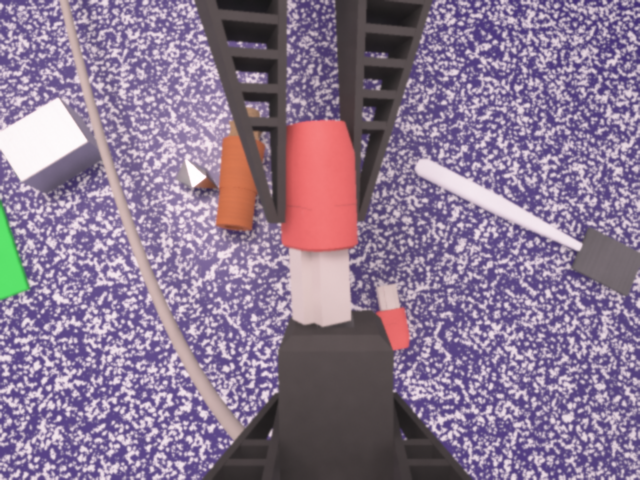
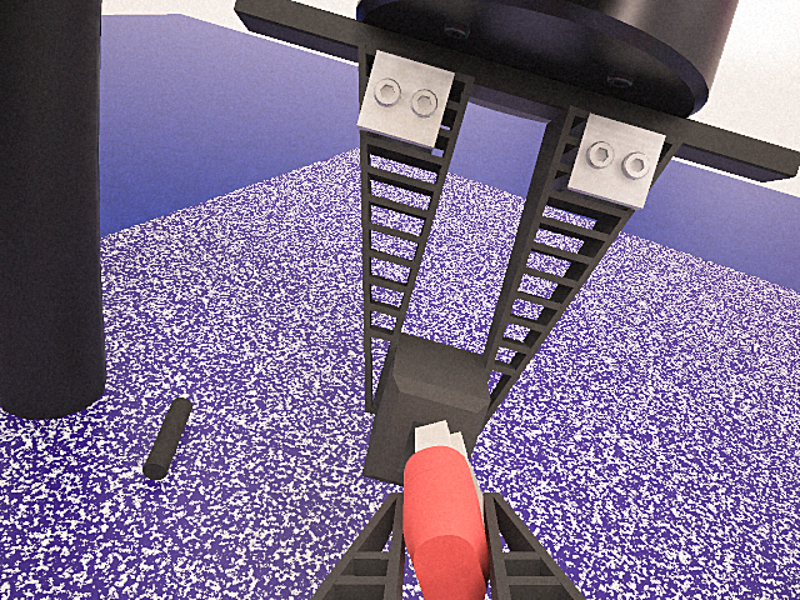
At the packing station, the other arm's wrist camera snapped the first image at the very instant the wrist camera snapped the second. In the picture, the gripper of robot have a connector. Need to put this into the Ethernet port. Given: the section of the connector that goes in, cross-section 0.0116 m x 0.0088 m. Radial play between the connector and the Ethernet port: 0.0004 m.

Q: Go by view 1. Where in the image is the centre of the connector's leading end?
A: [322, 317]
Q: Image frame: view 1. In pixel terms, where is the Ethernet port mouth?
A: [335, 319]
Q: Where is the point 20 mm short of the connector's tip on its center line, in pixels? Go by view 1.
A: [317, 221]
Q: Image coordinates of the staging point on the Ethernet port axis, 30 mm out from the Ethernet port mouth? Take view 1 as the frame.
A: [334, 175]
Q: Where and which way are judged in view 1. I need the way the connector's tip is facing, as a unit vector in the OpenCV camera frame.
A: [0.04, 0.99, 0.13]
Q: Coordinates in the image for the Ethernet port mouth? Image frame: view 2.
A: [422, 450]
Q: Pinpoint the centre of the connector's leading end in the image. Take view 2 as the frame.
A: [437, 448]
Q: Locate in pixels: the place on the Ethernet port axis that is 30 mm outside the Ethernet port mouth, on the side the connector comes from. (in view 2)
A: [418, 545]
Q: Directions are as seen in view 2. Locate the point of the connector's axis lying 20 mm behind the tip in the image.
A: [443, 503]
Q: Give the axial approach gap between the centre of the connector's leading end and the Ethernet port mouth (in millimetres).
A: 1
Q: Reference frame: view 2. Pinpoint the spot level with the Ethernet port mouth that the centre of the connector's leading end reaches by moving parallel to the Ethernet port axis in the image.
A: [437, 446]
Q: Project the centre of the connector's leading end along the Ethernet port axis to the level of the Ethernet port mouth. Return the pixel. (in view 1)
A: [322, 322]
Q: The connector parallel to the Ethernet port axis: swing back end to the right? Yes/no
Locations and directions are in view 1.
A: yes
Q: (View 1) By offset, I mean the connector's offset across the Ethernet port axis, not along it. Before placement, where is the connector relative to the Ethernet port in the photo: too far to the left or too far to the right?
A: It's too far to the left.
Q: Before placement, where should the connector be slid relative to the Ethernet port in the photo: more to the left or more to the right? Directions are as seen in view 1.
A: It should be slid more to the right.
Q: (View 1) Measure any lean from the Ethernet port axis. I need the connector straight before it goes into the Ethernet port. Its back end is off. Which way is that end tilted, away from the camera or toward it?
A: Toward the camera.
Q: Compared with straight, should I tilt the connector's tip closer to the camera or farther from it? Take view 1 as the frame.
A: Closer to the camera.
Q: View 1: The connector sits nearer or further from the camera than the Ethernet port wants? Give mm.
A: Nearer, 2 mm.
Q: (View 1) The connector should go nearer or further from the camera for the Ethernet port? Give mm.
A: Further, 2 mm.
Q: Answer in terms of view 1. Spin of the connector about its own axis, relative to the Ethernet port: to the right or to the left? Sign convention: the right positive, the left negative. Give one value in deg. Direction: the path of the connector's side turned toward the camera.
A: 32
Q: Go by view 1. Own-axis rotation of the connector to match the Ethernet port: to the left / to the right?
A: left
